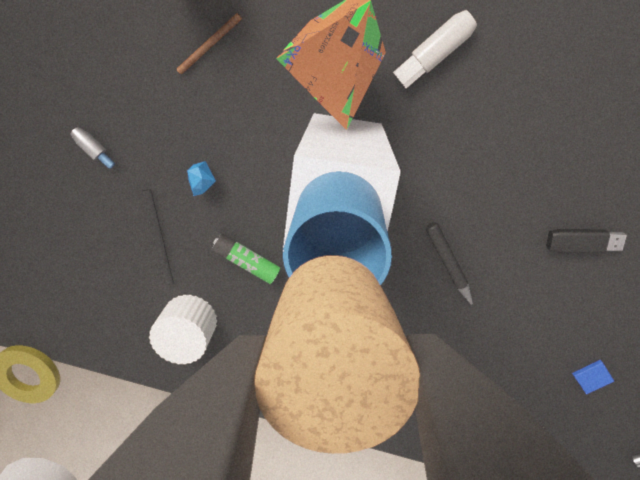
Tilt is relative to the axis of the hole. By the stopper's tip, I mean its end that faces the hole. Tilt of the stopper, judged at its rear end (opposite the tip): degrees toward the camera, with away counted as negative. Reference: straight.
5°

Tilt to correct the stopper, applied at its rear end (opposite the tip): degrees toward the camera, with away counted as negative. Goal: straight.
-5°

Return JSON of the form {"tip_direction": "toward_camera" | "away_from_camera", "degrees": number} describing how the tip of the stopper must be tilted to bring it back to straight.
{"tip_direction": "toward_camera", "degrees": 5}

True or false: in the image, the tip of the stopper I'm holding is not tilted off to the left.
False

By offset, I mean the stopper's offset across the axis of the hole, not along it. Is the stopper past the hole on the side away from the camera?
Yes

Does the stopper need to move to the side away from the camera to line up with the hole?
No
